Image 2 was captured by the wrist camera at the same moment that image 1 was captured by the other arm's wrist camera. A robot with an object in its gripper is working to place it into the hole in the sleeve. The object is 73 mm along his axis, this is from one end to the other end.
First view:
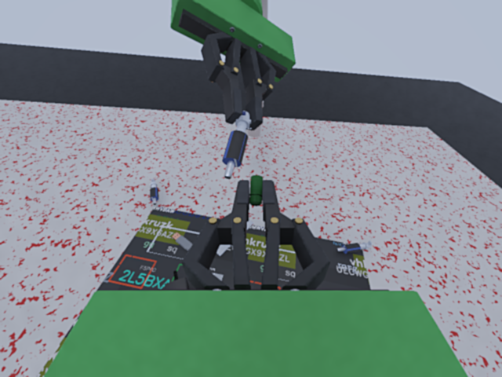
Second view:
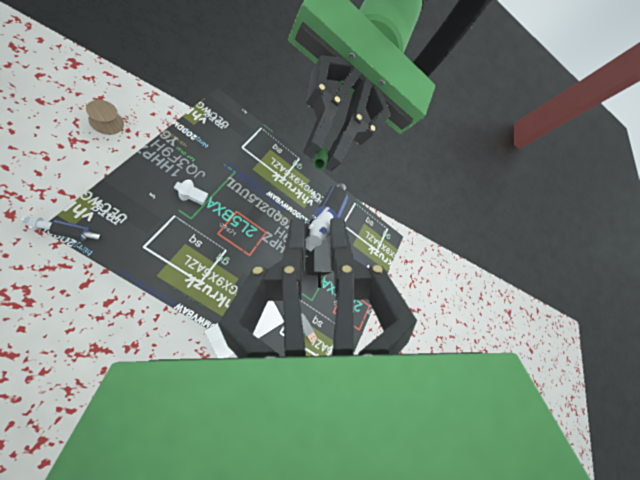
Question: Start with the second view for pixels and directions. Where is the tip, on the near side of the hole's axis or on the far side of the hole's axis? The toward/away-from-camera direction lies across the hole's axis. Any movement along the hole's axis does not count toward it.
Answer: far side
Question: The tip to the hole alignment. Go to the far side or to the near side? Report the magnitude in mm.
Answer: near side, 15 mm
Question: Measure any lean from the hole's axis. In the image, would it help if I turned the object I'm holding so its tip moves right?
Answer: No
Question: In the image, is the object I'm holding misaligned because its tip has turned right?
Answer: Yes
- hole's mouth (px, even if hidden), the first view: [256, 177]
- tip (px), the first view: [227, 177]
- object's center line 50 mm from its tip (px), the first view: [240, 132]
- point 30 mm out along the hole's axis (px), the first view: [258, 146]
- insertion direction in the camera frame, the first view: [-0.05, 0.94, -0.33]
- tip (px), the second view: [341, 186]
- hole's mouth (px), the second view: [319, 163]
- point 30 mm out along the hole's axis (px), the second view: [314, 181]
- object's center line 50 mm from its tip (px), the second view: [325, 220]
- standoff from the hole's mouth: 1 mm
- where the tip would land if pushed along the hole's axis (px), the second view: [341, 186]
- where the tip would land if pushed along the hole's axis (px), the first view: [227, 178]
